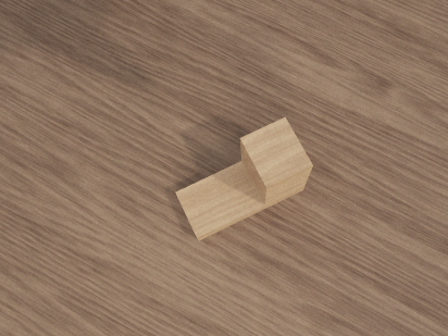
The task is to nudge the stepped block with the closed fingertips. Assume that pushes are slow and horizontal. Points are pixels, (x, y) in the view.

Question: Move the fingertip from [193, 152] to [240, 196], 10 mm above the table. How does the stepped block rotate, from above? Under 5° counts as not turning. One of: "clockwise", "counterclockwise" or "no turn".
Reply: counterclockwise
